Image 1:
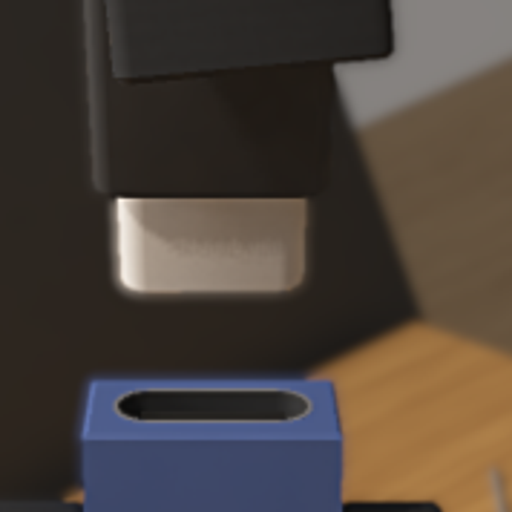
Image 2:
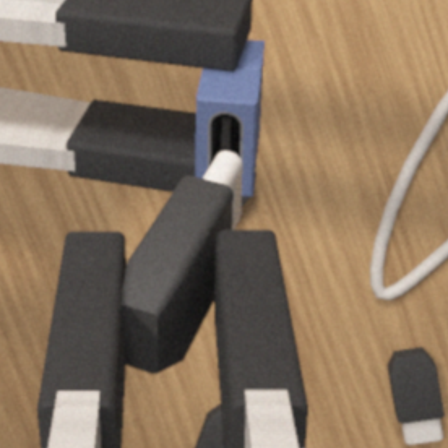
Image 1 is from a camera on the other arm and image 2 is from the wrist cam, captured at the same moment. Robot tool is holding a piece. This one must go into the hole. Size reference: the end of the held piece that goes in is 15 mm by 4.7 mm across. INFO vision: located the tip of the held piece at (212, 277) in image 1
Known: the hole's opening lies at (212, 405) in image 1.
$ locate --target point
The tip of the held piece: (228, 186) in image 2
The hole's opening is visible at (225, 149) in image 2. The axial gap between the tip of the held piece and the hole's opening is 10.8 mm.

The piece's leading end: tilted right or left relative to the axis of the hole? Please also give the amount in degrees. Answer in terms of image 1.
0 deg

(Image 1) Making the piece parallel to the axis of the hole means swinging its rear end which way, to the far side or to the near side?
Far side

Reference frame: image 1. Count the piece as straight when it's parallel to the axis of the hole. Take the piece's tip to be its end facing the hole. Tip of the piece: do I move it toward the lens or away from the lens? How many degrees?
Toward the lens, 14°

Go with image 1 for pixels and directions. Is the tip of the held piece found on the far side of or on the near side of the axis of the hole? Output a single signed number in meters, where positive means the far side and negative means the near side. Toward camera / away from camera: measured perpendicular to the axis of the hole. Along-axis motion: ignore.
0.0017

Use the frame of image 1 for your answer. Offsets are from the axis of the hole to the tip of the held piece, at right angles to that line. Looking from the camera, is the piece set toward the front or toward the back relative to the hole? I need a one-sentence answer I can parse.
It is set toward the back.
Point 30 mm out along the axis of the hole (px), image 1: (212, 54)
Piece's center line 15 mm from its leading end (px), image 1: (211, 118)
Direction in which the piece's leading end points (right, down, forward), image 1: [0.01, 0.84, 0.55]
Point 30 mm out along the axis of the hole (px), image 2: (206, 262)
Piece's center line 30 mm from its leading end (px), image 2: (160, 303)
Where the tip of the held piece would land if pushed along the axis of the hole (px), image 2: (234, 150)
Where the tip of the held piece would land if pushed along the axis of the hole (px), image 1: (212, 397)
